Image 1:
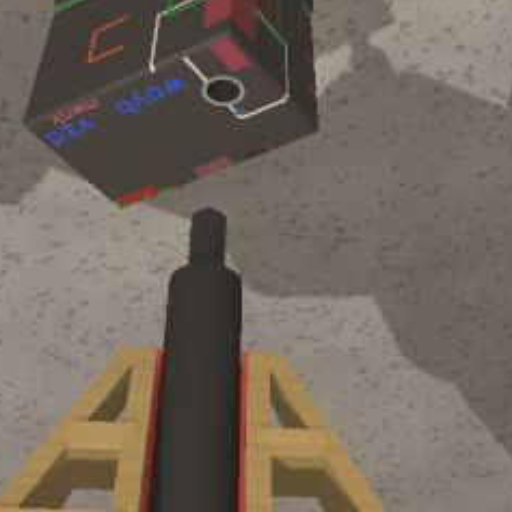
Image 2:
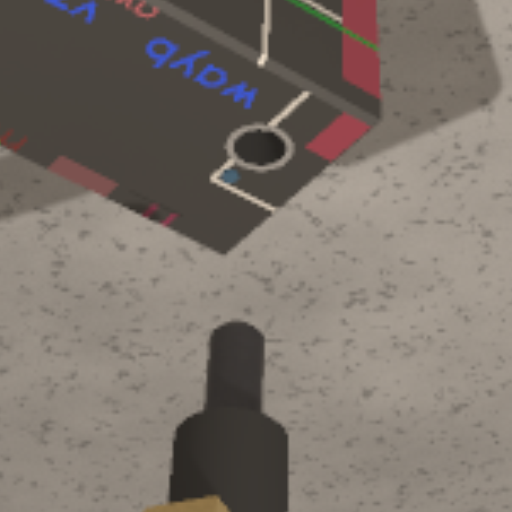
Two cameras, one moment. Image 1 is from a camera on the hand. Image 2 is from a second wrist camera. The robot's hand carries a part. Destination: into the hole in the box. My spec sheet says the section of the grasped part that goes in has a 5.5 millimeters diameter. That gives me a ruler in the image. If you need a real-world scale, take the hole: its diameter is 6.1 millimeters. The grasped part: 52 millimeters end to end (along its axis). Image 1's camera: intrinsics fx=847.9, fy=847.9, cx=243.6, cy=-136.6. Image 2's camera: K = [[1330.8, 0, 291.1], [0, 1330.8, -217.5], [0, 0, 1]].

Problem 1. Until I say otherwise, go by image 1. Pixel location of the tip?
(209, 215)

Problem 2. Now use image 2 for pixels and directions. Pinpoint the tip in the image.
(237, 332)

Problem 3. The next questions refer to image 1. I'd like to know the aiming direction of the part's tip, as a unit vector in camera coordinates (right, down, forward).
[0.01, -0.55, 0.84]

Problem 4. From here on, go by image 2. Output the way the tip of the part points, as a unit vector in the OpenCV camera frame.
[0.02, -0.56, 0.83]

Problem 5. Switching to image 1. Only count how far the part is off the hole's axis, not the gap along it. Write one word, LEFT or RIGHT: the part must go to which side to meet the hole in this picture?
RIGHT

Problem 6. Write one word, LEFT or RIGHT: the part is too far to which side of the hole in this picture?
LEFT

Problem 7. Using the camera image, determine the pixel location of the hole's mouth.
(223, 90)

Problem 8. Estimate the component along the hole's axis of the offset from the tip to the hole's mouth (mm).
24.3 mm

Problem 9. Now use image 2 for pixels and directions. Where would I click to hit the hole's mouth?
(259, 147)

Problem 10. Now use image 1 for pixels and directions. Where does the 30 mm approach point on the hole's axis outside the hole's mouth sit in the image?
(215, 246)

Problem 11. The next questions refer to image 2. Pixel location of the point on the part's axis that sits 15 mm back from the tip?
(228, 483)

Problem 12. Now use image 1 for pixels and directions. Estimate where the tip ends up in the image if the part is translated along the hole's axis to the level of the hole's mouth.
(216, 94)

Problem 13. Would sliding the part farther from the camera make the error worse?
Yes

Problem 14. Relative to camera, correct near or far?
Near

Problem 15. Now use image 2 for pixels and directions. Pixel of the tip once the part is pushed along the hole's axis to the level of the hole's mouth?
(248, 141)
